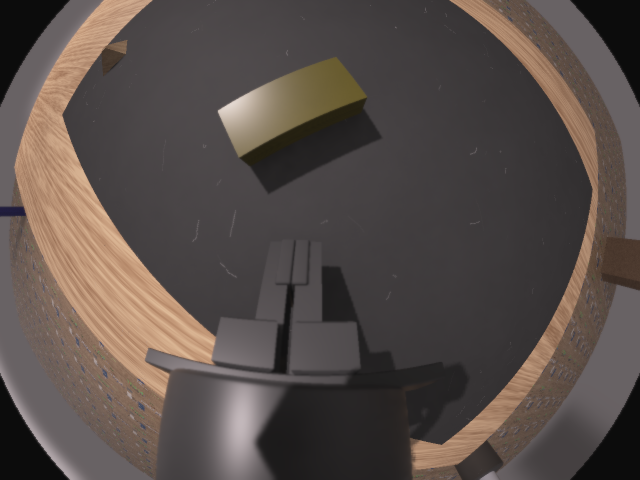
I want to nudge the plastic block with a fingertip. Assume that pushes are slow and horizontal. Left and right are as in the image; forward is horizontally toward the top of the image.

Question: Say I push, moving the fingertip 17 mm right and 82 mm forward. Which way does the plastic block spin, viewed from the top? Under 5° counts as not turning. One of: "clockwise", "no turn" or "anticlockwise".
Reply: anticlockwise

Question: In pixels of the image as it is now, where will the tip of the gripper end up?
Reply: [330, 99]

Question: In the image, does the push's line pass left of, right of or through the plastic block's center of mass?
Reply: Right of it

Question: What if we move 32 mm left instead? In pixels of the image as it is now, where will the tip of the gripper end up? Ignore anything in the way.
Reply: [235, 253]

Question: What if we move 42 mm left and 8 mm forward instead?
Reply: [218, 238]
